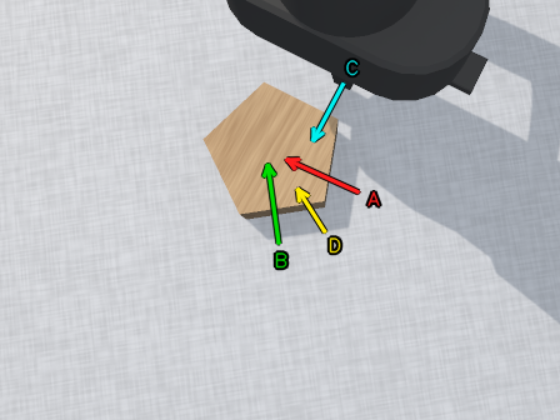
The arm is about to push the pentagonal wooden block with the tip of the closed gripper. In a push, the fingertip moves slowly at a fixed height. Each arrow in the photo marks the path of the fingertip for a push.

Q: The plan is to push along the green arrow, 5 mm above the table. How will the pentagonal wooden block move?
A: It slides, and turns clockwise by about 25° (seen from above).
